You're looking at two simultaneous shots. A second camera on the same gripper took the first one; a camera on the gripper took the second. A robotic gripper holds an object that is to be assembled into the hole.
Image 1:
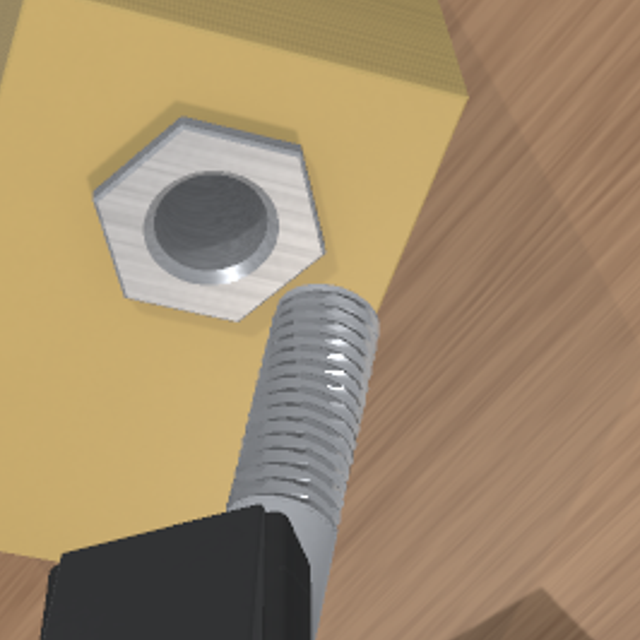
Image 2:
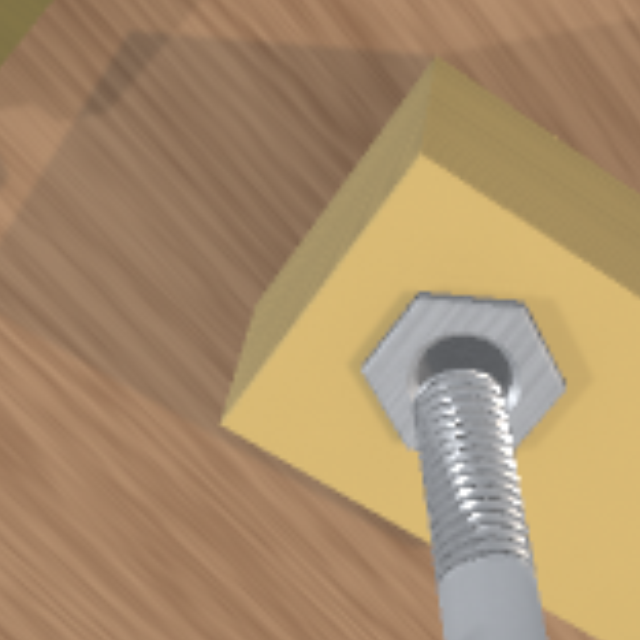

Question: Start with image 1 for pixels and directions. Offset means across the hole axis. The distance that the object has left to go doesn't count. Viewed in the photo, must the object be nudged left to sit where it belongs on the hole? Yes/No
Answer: Yes

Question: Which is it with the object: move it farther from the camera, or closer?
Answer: Move it farther from the camera, 2 mm.

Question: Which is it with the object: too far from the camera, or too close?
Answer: Too close to the camera, 2 mm.

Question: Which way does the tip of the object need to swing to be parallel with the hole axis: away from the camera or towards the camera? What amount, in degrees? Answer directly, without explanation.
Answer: Away, 13 degrees

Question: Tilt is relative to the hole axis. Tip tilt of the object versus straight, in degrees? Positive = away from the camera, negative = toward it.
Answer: -13°

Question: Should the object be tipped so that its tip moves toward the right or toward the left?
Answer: Its tip should move toward the left.

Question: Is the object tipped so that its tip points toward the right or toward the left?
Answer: Its tip points toward the right.
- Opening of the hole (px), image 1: (211, 229)
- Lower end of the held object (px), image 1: (328, 316)
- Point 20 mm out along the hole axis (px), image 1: (222, 347)
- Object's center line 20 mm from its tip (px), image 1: (288, 492)
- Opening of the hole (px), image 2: (464, 382)
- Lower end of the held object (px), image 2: (457, 397)
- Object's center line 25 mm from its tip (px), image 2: (488, 594)
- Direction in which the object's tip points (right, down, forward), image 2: [-0.16, -0.78, 0.60]
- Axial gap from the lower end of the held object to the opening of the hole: 20 mm
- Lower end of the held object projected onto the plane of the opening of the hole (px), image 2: (465, 307)
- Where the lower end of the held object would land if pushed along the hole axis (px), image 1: (308, 202)
